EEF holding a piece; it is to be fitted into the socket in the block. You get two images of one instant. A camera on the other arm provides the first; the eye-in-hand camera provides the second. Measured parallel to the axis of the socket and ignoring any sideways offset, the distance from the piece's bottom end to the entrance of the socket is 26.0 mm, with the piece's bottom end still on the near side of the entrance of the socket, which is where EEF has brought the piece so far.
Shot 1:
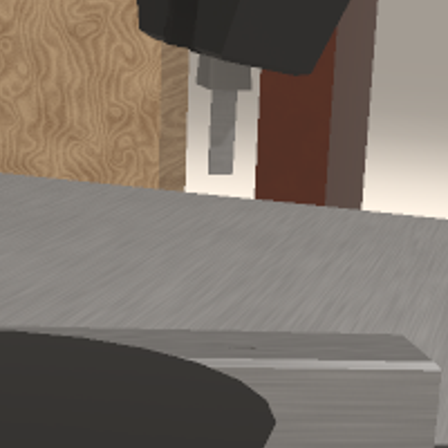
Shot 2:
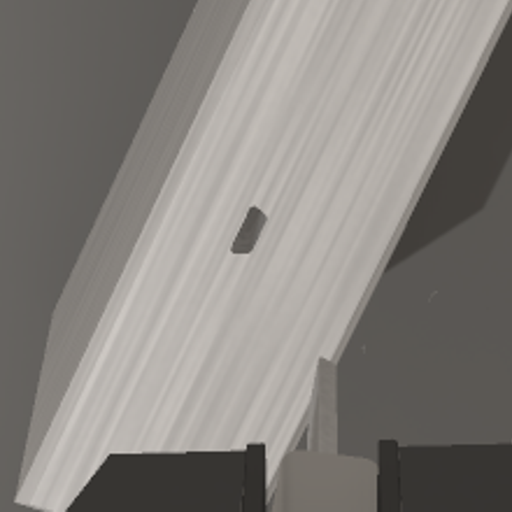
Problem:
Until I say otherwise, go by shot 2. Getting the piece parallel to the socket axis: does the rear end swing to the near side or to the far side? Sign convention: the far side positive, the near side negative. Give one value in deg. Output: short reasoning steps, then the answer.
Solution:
If it were straight, the piece would be seen about 34° from end-on
It's seen about 32° from end-on
Its rear end leans 34 - 32 = 2° to the near side, so its tip points to the far side
Final answer: 2
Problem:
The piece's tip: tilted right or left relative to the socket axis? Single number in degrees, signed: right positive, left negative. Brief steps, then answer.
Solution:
Tip at (322, 384)
10 mm back along its center line: (322, 482)
If it were straight, that would be at (336, 487)
The difference has a component of 13.2 px left
At about 17.32 px/mm, that's 13.2 / 17.32 = 0.8 mm
Its rear end leans asin(0.8 / 10) = 5° that way, so its tip points right
Final answer: 5
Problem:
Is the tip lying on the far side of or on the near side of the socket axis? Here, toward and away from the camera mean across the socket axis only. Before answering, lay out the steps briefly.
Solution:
Shot 2: tip at (322, 384), socket at (249, 231)
Shot 1: tip at (219, 173), socket at (242, 347)
Let g be the gap along the axis, d the offset away from shot 2's camera, and s the offset to the right in shot 2
s ≈ 4.3 mm
In shot 2 it looks 9.9 mm out along the axis: 0.47 g + 0.88 d - 0.03 s = 9.9
In shot 1 it looks 25.7 mm out along the axis: 0.97 g + 0.15 d + 0.18 s = 25.7
Solving: g = 26.1 mm, d = -2.5 mm
Final answer: Near side
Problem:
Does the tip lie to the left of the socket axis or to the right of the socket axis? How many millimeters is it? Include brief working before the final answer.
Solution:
Tip at (322, 384), socket at (249, 231)
Gap along the axis ≈ 26.0 mm
Pushed straight in, it lands at (298, 197)
Its miss has a component of 51.8 px right
Scale that way ≈ 12.09 px/mm
Offset = 51.8 / 12.09 = 4.3 mm
Final answer: Right, 4.3 mm
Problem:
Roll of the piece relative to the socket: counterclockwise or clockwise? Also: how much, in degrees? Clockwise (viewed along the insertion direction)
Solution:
Counterclockwise, 15°
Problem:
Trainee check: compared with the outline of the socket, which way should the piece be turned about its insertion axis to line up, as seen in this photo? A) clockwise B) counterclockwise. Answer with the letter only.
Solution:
A
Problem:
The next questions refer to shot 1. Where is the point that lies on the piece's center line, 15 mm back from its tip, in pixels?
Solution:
(224, 69)
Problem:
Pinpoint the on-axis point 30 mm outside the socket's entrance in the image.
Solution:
(251, 149)
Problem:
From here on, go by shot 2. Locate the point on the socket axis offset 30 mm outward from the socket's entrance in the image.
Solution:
(262, 468)
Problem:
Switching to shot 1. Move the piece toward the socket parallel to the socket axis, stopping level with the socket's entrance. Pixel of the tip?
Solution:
(212, 343)
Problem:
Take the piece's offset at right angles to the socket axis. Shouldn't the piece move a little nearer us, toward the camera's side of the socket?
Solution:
Yes
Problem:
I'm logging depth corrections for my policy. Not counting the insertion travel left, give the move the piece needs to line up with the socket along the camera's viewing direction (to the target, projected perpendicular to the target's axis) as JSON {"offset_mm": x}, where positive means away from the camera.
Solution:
{"offset_mm": -1.7}
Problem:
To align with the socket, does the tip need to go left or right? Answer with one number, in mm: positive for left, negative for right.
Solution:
-4.7
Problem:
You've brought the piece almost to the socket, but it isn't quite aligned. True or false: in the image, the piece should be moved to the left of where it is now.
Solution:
False
